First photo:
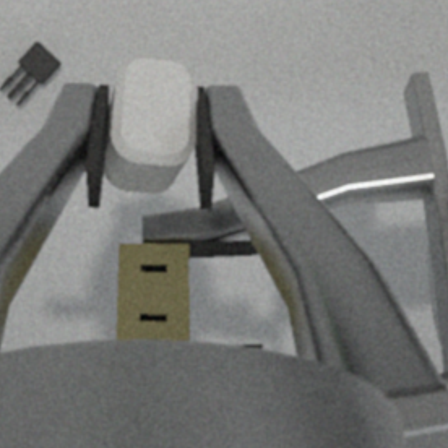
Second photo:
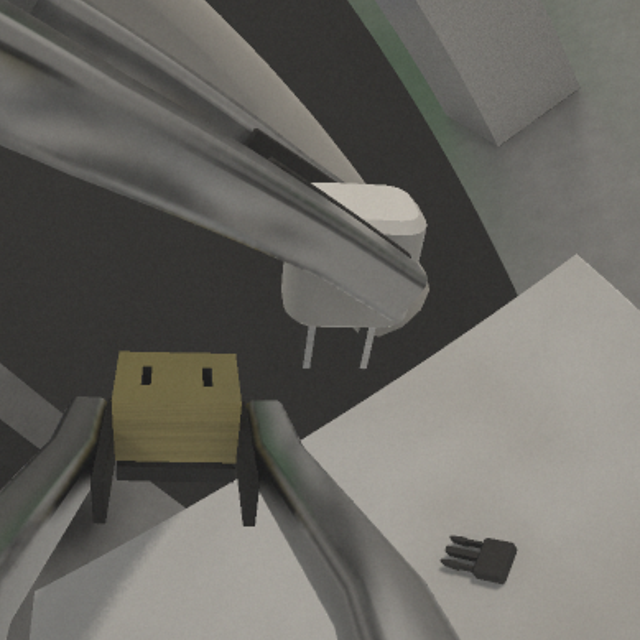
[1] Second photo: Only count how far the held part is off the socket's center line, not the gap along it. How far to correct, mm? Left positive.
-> 32.9 mm

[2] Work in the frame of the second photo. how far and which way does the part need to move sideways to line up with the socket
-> 32.9 mm left

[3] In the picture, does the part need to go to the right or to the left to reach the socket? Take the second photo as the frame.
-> It needs to go to the left.

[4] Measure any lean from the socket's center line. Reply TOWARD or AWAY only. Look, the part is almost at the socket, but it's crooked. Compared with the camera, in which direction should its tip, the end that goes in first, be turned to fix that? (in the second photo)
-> TOWARD

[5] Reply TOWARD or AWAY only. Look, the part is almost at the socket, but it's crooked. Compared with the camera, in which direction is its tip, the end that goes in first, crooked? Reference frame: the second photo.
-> AWAY

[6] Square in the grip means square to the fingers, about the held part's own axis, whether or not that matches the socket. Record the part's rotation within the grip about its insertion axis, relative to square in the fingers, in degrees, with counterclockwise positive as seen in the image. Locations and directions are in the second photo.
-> -3°

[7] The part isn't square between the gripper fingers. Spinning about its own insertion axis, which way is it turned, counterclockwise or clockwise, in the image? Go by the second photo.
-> clockwise

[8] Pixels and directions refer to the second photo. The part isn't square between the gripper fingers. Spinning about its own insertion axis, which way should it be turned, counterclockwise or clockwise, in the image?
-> counterclockwise

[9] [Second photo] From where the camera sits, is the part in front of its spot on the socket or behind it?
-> behind

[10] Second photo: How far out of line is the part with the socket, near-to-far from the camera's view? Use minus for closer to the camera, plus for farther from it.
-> +11.1 mm
